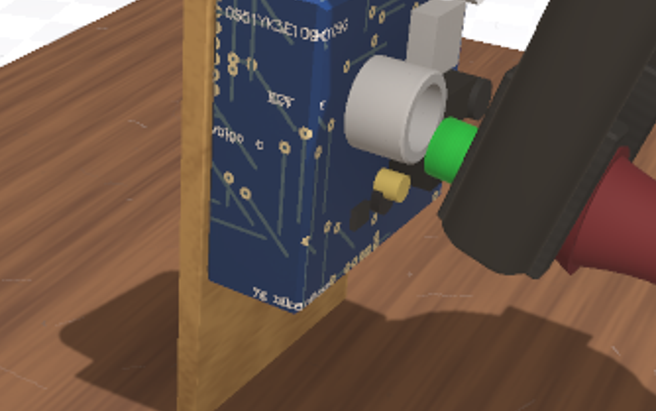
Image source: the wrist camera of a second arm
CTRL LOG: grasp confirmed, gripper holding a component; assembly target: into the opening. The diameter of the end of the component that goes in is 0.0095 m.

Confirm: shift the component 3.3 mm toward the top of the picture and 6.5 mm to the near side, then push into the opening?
Not yet. Tilt the component's back end 5.3° toward the top of the picture and 3.7° to the near side, pivoting on its tip. Then make that move, and push it straight in.
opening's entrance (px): (425, 118)
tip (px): (437, 144)
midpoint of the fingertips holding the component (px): (524, 211)
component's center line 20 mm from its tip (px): (557, 194)
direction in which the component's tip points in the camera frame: [-0.83, -0.40, 0.38]
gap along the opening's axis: 0.7 mm
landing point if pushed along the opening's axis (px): (434, 143)
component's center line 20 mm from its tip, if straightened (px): (560, 182)
